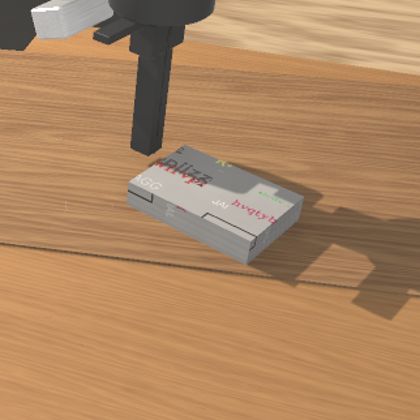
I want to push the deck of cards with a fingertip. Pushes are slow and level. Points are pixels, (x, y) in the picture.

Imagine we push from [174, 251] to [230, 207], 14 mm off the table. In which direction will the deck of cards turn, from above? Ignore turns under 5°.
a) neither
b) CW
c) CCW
c
